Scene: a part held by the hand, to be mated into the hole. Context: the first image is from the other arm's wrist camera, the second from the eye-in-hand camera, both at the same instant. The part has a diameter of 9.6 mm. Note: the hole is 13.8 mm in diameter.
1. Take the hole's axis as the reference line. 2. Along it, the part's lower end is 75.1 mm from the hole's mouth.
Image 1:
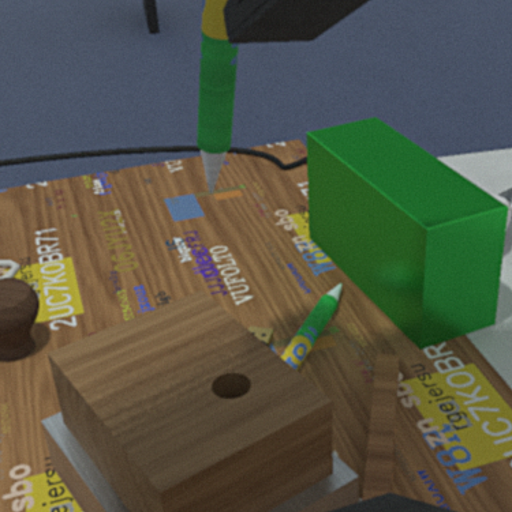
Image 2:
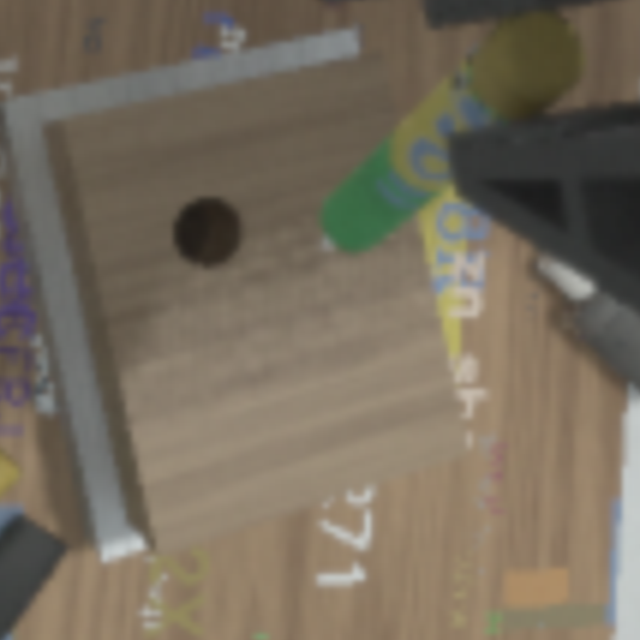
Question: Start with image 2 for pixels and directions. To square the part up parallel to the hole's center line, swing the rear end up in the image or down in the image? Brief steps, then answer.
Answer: Leading end at [324, 245]
50 mm back along its center line: [420, 160]
If it were straight, that would be at [443, 260]
The difference has a component of 100.7 px up in the image
At about 8.34 px/mm, that's 100.7 / 8.34 = 12.1 mm
Its rear end leans asin(12.1 / 50) = 14° that way, so its leading end points down in the image
Answer: down

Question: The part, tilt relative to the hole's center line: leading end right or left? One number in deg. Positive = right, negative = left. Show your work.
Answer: Leading end at [324, 245]
50 mm back along its center line: [420, 160]
If it were straight, that would be at [443, 260]
The difference has a component of 19.7 px left
At about 7.77 px/mm, that's 19.7 / 7.77 = 2.5 mm
Its rear end leans asin(2.5 / 50) = 3° that way, so its leading end points right
Answer: 3
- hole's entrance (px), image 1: [231, 385]
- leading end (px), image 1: [211, 192]
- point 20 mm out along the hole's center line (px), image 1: [227, 339]
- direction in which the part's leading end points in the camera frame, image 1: [-0.12, 0.72, 0.68]
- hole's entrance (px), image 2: [208, 232]
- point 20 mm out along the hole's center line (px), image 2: [232, 235]
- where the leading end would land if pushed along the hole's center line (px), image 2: [213, 231]
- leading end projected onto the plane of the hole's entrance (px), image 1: [229, 386]
